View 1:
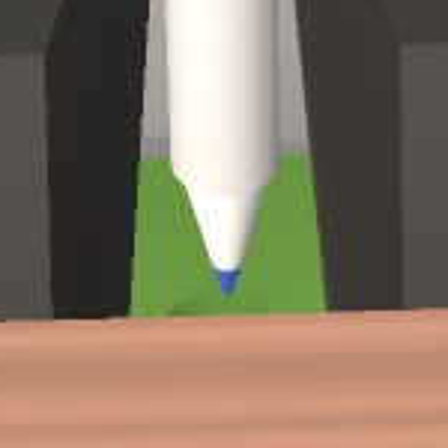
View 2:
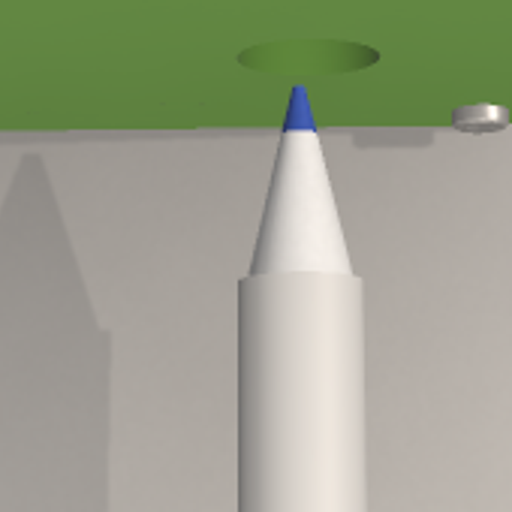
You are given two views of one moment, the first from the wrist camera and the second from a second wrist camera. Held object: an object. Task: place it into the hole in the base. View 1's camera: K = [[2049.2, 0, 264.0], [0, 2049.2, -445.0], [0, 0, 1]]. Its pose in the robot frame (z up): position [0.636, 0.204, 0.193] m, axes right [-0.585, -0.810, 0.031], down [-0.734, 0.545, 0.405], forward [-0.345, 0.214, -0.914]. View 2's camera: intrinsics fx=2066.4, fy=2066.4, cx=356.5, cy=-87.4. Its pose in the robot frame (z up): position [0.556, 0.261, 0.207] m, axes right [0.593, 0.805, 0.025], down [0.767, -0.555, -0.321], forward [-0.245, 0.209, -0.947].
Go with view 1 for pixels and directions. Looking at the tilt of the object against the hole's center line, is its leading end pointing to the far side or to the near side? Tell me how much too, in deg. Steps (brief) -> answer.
Leading end at [227, 291]
20 mm back along its center line: [224, 114]
If it were straight, that would be at [224, 114]
The difference has a component of 0.0 px to the far side
At about 7.52 px/mm, that's 0.0 / 7.52 = 0.0 mm
Its rear end leans asin(0.0 / 20) = 0° that way
So: 0 degrees
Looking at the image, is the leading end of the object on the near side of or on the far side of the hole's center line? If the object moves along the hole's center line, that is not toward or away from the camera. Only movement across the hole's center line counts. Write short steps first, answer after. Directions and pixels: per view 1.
View 1: leading end at [227, 291], hole at [219, 336]
View 2: leading end at [298, 87], hole at [308, 57]
Let g be the gap along the axis, d the offset away from view 1's camera, and s the offset to the right in view 1
s ≈ 0.8 mm
In view 1 it looks 3.8 mm out along the axis: 0.71 g + 0.7 d = 3.8
In view 2 it looks 2.3 mm out along the axis: 0.97 g + 0.25 d = 2.3
Solving: g = 1.3 mm, d = 4.1 mm
So: Far side
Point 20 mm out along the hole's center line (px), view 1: [216, 158]
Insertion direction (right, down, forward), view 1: [0.01, 0.91, 0.41]
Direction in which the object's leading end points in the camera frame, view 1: [0.01, 0.91, 0.41]
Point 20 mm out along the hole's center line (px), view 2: [311, 322]
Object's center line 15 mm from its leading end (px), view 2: [300, 279]
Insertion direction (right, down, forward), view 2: [-0.02, -0.95, 0.32]
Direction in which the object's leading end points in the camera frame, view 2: [-0.02, -0.95, 0.32]
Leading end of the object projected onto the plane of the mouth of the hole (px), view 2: [298, 71]
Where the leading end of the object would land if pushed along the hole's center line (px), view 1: [227, 302]
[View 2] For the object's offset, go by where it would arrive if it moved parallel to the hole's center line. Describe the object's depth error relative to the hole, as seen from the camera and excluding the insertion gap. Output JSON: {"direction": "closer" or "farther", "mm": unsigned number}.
{"direction": "farther", "mm": 4.1}
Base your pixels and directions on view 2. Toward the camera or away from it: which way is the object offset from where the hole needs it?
Away
